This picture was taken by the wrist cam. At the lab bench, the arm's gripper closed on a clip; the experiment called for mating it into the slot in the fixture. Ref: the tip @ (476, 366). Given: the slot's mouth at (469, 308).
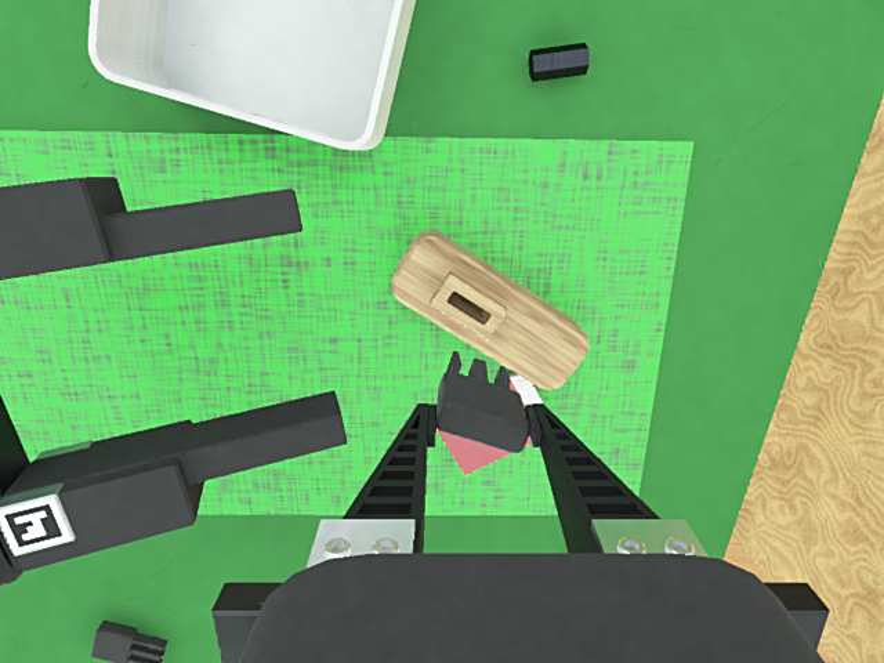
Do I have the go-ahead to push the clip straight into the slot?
Not yet. Tilt the clip's rear end 2 degrees right, pivoting on its tip. Twist it 14 degrees clockwise, as seen from its rear end. Move the clip 2.1 mm right and 0.7 mm to the near side. Then push it straight in.
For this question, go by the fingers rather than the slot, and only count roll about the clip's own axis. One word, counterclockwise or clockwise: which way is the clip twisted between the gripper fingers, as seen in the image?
clockwise
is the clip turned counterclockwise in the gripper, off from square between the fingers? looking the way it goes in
no
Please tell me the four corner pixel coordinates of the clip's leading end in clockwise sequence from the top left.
(453, 350), (506, 367), (499, 382), (447, 366)
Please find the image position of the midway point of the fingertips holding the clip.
(480, 410)
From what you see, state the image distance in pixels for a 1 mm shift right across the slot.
2.2
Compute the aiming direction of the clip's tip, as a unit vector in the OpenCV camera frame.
[0.02, -0.34, 0.94]
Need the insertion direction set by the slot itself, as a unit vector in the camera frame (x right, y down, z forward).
[-0.02, -0.32, 0.95]
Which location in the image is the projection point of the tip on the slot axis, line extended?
(482, 363)
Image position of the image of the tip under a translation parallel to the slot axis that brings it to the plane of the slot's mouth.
(465, 310)
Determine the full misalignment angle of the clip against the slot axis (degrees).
3 degrees
